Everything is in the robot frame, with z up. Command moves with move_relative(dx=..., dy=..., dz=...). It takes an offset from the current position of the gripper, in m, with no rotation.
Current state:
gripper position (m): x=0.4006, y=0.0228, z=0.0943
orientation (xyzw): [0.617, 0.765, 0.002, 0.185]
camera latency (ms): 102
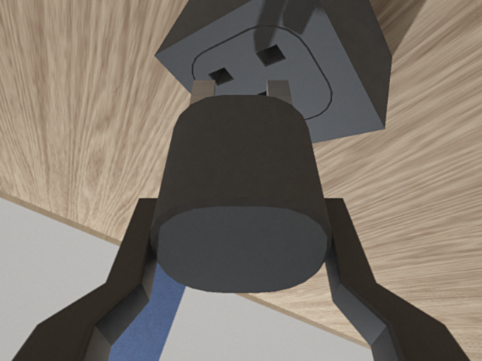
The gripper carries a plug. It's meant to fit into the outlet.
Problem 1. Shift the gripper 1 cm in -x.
move_relative(dx=-0.0100, dy=0.0000, dz=0.0000)

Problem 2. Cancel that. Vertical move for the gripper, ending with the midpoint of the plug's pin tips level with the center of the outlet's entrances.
move_relative(dx=0.0000, dy=0.0000, dz=-0.0163)

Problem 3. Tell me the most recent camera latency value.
102 ms
